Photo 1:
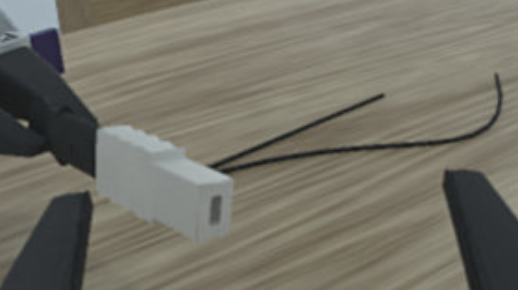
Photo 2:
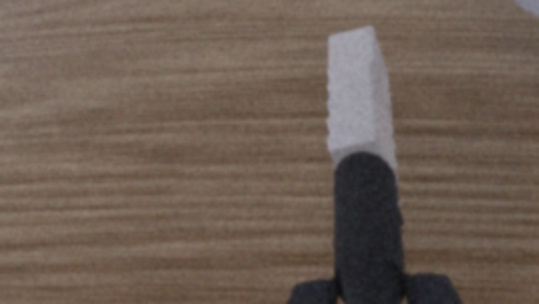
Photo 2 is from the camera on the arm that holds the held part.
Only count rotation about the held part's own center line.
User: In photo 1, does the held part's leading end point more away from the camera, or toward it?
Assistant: Toward

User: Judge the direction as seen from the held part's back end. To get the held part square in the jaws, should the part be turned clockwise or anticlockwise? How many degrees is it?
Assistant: Clockwise, 12 deg
